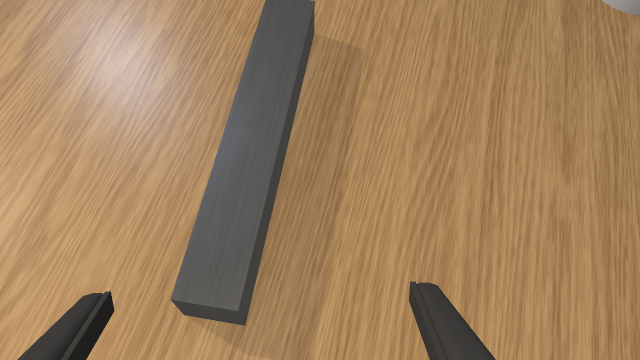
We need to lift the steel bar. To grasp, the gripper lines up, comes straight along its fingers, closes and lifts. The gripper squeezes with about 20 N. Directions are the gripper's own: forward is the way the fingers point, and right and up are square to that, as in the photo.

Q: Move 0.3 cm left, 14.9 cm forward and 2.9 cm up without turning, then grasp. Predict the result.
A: It swings in the fingers, since they grip too far from its center of mass.

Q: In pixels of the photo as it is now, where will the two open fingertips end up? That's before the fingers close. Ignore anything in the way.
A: [205, 71] and [343, 68]

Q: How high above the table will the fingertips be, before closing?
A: 1.4 cm
